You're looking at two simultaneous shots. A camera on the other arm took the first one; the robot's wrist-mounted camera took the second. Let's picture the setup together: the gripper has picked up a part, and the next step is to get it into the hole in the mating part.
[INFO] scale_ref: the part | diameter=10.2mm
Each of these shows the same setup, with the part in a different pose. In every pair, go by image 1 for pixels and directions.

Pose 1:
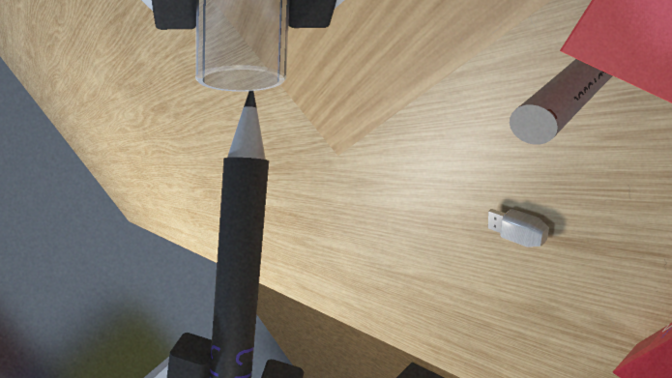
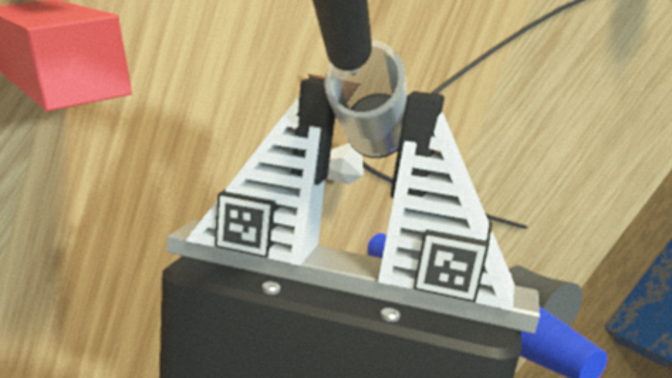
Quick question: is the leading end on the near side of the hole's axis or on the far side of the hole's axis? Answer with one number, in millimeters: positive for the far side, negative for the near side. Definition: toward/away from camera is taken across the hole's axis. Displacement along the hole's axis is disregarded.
0.4

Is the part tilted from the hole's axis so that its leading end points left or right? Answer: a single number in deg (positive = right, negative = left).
3

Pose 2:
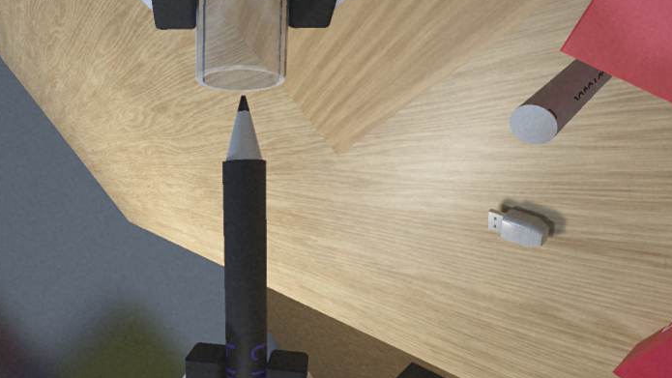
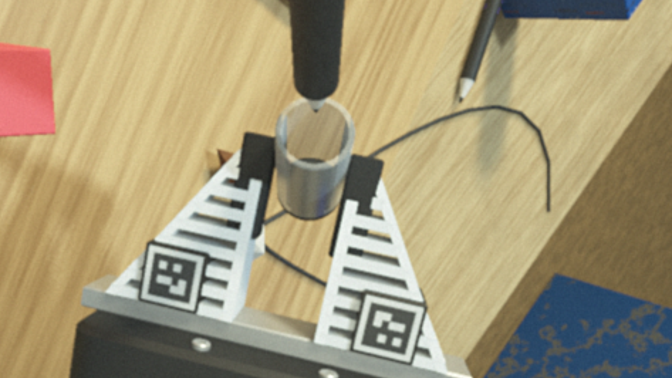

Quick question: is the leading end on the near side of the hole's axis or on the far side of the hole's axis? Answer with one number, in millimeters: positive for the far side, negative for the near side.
4.5

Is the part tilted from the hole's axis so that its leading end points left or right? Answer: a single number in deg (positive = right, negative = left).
-2

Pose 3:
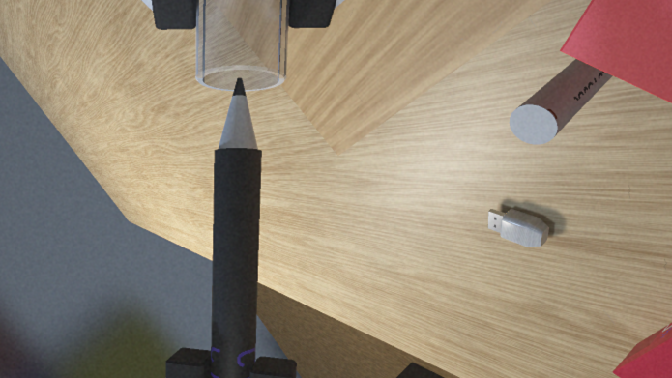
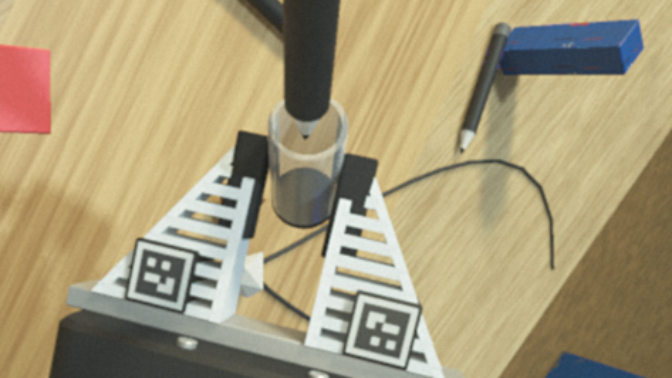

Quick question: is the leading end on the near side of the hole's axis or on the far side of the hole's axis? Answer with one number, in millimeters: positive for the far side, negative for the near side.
-4.0

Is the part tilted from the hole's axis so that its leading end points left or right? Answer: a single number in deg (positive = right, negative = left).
0

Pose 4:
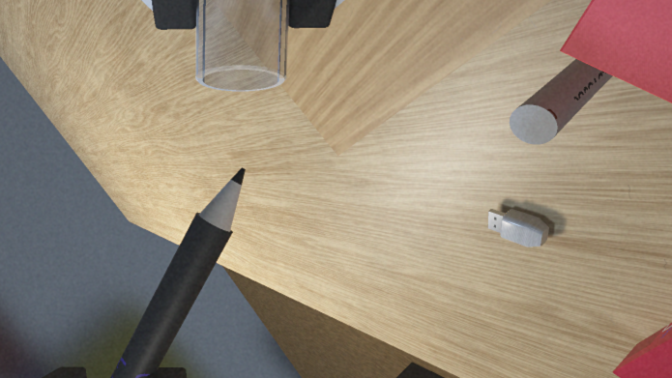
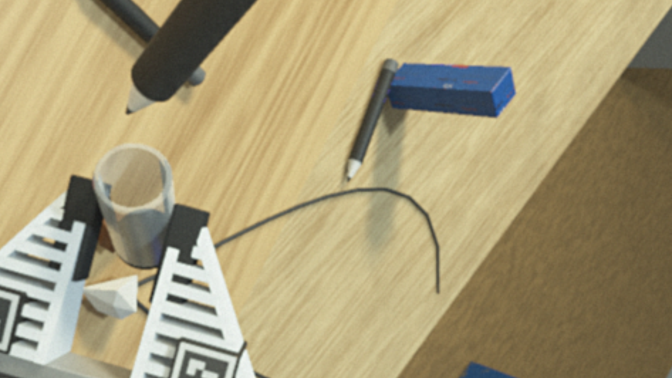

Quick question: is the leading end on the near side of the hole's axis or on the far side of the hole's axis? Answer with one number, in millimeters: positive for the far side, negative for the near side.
6.4

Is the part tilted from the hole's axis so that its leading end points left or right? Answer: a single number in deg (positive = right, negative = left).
27

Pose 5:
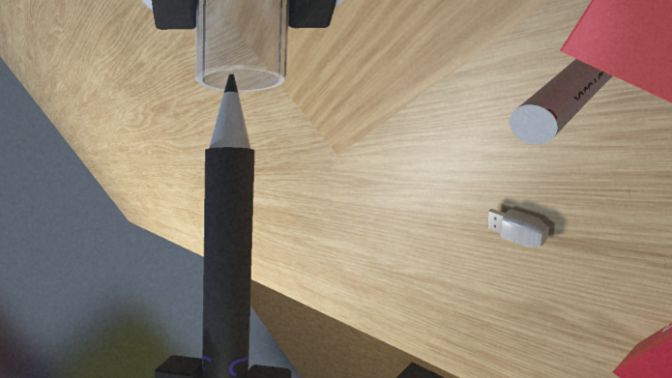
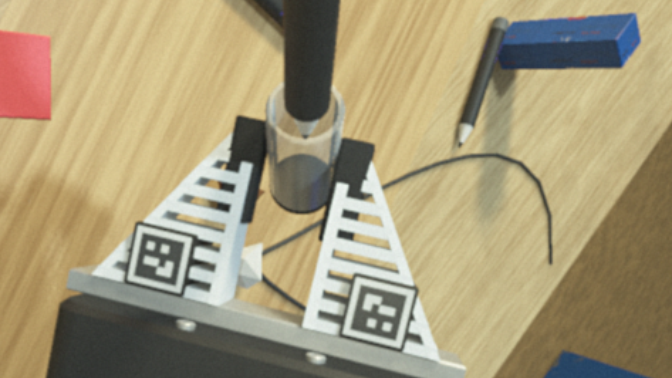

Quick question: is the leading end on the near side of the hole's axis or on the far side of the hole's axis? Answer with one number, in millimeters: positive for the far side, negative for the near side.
-8.5

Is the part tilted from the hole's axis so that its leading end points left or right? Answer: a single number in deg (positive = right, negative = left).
0

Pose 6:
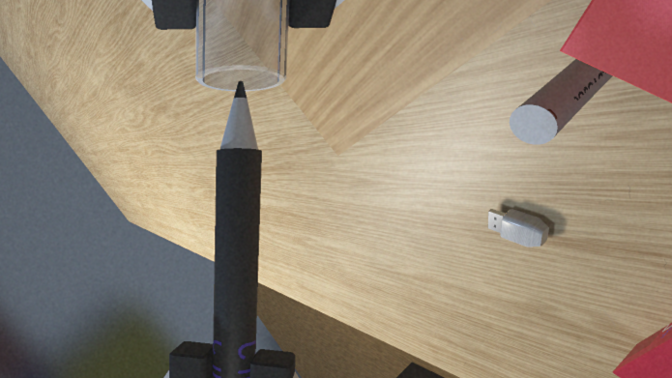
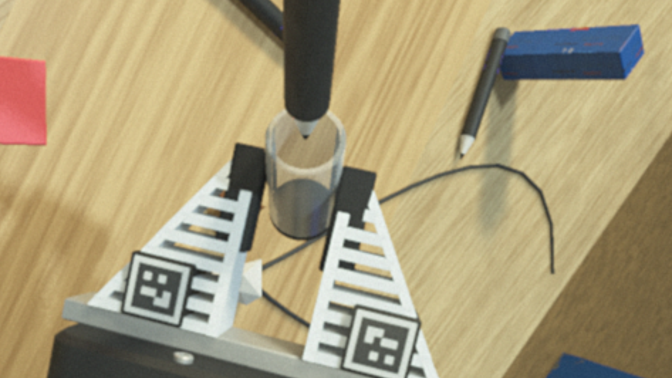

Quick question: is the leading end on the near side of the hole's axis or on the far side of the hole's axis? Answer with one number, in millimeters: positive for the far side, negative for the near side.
0.0

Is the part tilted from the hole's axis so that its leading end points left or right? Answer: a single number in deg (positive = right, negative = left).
0
